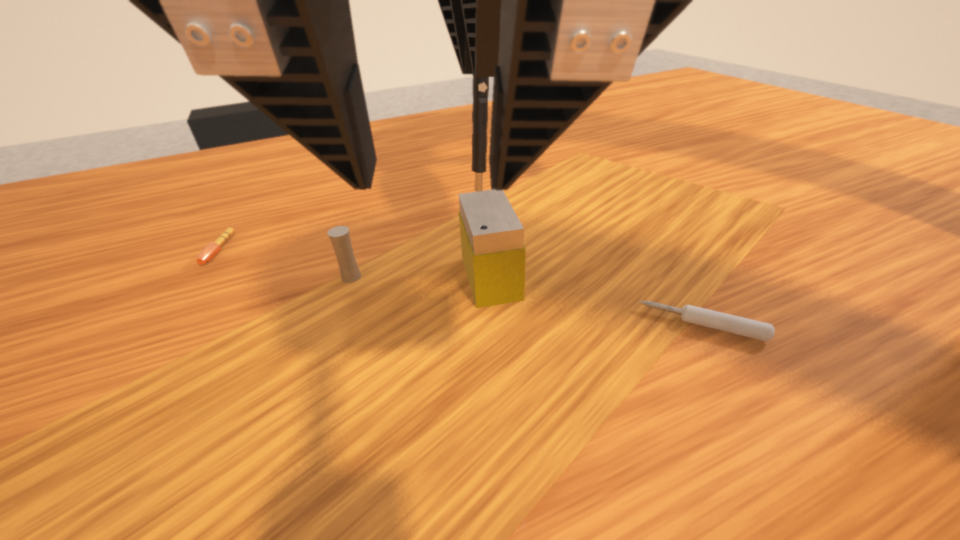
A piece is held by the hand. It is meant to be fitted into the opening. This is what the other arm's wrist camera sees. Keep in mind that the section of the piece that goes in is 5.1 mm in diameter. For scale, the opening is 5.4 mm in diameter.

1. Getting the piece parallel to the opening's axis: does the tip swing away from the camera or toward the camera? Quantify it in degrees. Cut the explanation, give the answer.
Away, 7.0°
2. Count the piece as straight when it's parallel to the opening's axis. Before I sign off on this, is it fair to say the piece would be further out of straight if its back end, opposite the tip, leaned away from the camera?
Yes
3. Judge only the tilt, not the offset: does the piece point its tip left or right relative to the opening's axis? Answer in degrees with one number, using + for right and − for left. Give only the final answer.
-4.0
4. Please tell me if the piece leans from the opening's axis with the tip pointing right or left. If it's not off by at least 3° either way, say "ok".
Left
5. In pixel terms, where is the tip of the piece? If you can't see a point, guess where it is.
x=478, y=190
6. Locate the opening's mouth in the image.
x=483, y=227
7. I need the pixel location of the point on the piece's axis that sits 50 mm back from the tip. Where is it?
x=480, y=107
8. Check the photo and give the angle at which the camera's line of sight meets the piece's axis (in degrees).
71.3°
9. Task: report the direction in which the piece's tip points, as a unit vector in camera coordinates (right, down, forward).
[-0.02, 0.87, 0.49]
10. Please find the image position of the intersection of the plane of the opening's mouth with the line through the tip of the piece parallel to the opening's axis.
x=480, y=226
